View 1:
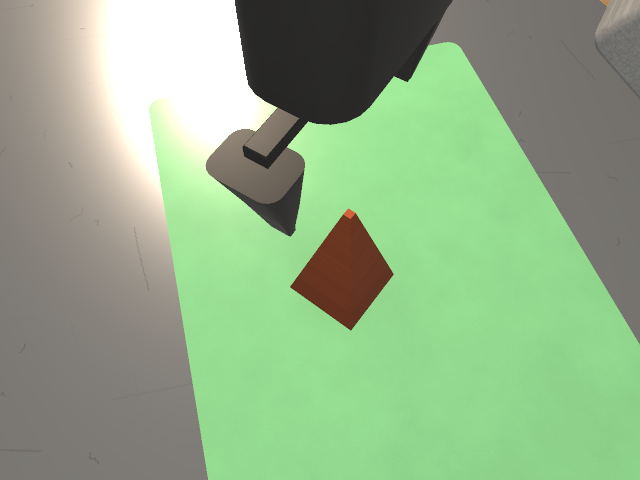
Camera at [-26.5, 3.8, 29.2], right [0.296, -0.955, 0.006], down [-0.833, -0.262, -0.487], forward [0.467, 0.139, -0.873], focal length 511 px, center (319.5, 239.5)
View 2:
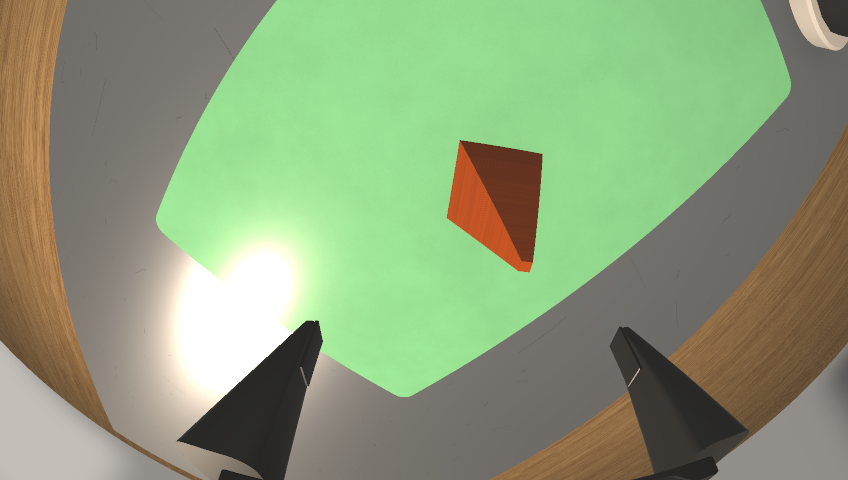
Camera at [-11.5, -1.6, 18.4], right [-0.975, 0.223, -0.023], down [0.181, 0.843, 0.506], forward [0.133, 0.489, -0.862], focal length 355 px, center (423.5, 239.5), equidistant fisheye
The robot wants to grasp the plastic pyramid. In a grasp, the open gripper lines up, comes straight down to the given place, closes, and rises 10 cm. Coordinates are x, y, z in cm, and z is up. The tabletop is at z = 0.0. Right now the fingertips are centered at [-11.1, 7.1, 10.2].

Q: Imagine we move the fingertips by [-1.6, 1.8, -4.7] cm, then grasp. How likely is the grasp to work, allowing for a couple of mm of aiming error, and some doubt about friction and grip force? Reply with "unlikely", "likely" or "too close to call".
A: unlikely

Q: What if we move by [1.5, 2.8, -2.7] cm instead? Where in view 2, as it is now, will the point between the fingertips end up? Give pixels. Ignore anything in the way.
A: [445, 342]

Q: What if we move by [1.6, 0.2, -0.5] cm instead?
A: [431, 339]

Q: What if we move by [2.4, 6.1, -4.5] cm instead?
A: [440, 360]

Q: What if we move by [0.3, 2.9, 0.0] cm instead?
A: [478, 389]

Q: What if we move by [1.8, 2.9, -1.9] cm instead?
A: [440, 358]

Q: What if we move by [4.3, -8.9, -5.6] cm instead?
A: [312, 78]

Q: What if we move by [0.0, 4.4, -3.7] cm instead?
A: [480, 343]

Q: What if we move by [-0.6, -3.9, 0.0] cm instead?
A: [477, 234]
